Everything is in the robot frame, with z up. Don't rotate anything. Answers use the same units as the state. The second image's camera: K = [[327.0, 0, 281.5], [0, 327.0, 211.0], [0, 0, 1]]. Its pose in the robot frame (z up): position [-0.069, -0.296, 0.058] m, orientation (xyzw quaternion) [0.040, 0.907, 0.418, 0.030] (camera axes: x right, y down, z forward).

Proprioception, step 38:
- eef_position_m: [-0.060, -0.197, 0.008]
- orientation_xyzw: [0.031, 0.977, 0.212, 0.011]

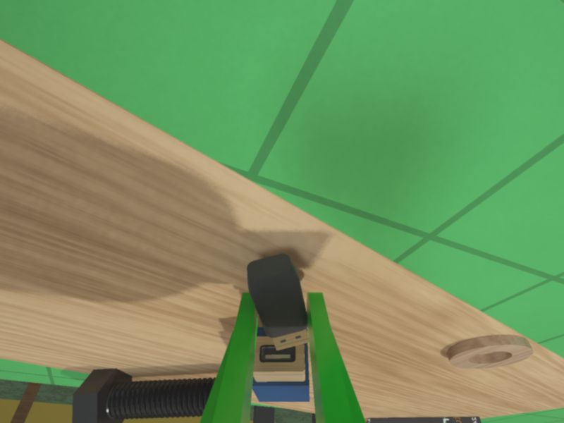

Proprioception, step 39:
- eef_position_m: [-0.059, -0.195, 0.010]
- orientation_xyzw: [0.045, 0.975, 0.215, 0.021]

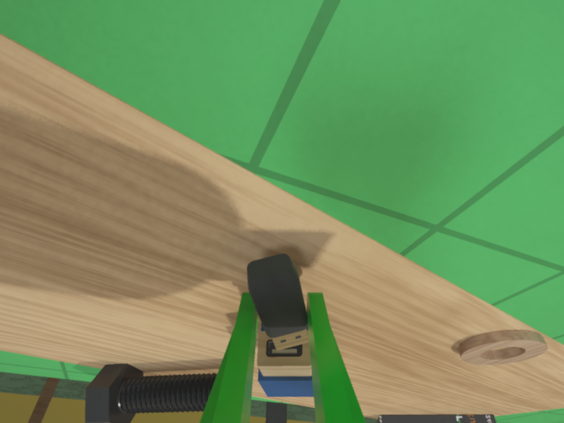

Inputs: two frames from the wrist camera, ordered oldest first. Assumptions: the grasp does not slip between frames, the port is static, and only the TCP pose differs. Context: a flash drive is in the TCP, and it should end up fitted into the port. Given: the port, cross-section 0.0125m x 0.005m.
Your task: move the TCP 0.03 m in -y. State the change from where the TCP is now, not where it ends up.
[0.000, -0.030, 0.000]
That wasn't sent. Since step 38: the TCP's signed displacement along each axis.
[0.001, 0.002, 0.002]
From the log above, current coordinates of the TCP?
[-0.059, -0.195, 0.010]
